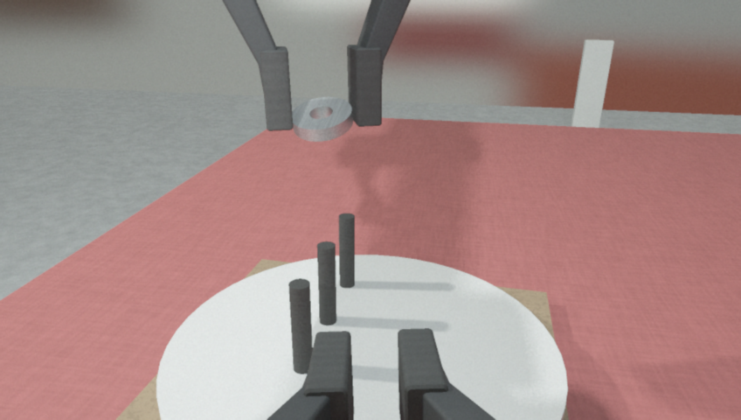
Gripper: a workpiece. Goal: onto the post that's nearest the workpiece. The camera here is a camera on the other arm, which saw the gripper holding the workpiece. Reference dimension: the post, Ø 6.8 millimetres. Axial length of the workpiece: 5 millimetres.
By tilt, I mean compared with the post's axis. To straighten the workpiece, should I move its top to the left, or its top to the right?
Top to the right
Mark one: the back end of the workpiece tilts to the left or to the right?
left
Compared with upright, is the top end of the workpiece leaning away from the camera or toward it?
toward
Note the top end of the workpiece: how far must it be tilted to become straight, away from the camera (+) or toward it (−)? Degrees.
19.2°
